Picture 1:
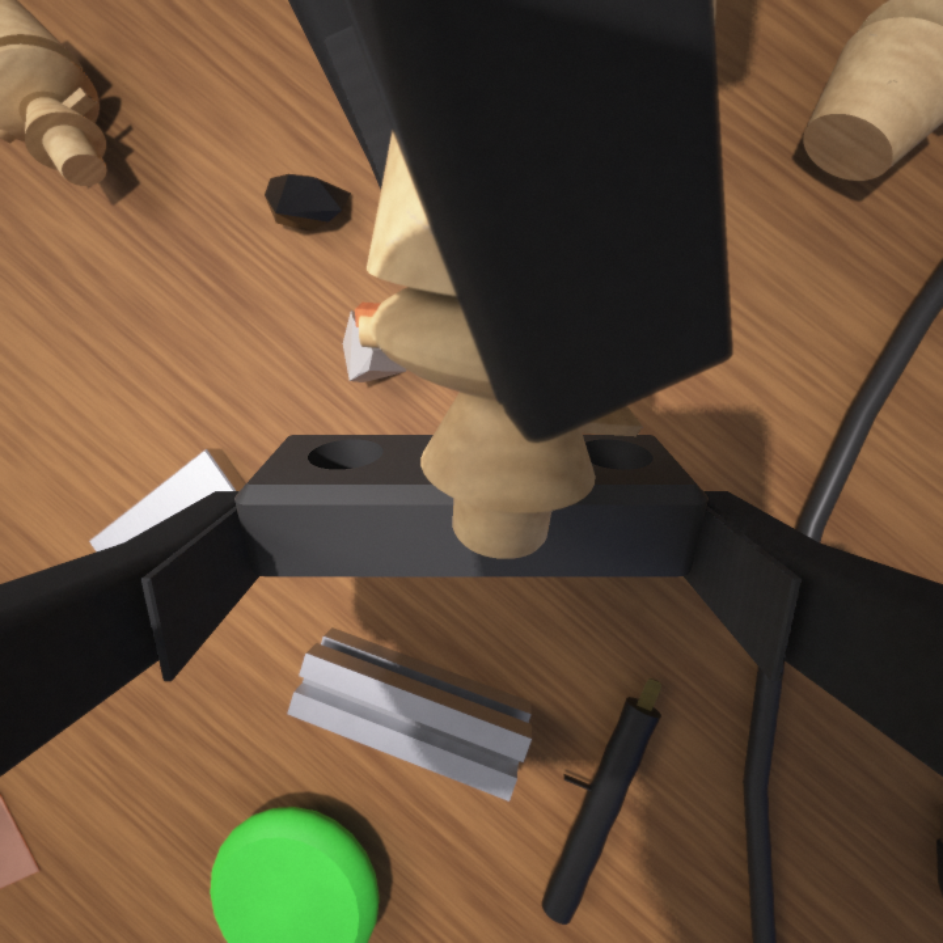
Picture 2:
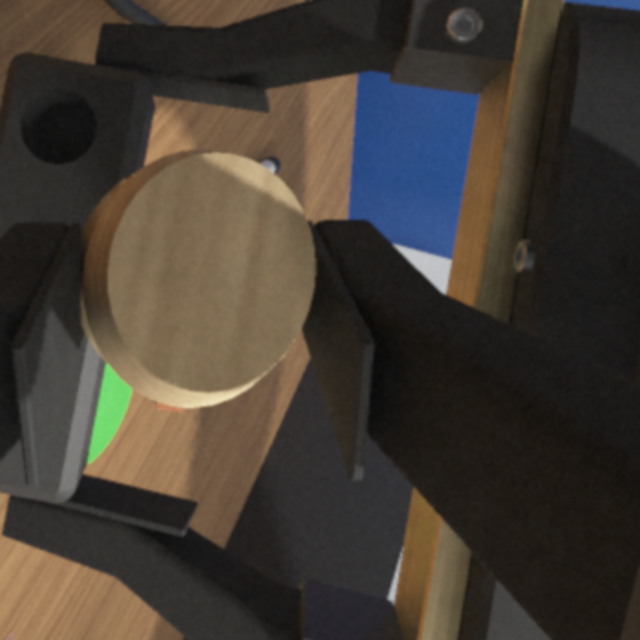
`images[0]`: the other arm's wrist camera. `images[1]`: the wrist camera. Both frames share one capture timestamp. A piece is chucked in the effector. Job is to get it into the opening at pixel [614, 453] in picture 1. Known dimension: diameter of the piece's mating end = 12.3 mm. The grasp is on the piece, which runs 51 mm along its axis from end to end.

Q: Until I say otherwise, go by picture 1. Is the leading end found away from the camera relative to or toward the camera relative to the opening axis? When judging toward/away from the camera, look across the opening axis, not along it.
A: Toward

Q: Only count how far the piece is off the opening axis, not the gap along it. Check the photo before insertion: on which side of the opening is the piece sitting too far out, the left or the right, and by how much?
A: The left, 15.7 mm

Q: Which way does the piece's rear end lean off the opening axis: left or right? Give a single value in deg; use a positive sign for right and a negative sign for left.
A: 5

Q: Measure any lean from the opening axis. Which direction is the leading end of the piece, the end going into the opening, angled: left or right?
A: left

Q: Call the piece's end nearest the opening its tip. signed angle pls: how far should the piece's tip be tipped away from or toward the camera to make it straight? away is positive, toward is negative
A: -2°

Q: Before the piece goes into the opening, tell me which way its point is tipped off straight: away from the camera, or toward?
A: Away
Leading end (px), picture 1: (499, 529)
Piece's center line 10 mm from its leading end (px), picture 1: (507, 461)
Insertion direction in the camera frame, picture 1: [0.00, 0.90, 0.44]
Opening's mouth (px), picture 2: (58, 126)
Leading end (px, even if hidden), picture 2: (182, 279)
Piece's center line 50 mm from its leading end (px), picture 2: (211, 270)
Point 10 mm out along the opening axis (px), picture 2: (46, 114)
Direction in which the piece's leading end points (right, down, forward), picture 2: [-0.08, 0.11, 0.99]
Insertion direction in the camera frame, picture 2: [-0.01, 0.04, 1.00]
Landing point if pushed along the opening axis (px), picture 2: (182, 279)
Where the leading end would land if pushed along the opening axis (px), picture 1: (499, 534)

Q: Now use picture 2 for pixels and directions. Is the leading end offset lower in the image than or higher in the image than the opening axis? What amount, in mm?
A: Lower, 26.0 mm

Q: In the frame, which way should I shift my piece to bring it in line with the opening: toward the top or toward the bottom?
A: top
